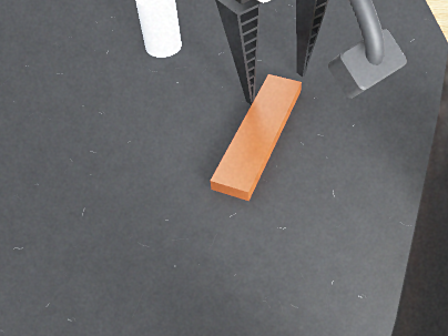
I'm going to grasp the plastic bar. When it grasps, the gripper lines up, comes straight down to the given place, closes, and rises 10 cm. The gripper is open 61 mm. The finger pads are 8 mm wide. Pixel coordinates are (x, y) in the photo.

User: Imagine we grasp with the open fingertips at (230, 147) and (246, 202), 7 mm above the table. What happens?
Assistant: A finger hits the plastic bar on the way in.
